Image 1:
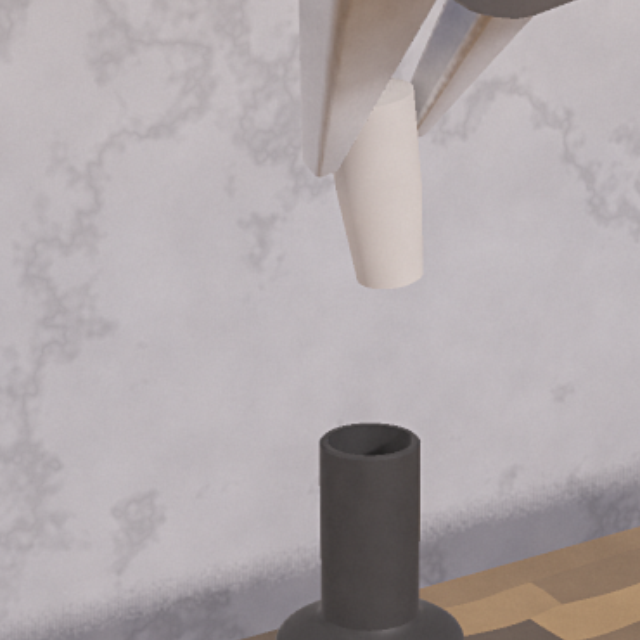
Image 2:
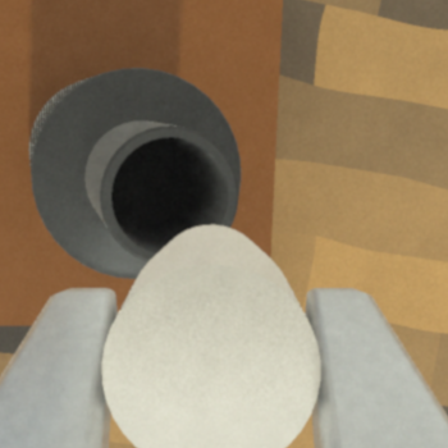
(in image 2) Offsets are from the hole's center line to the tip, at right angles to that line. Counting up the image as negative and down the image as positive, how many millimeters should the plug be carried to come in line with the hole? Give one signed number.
-5.4 mm
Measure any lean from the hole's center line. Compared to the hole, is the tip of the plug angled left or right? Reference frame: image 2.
Right.
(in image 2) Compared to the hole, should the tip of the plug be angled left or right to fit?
Left.
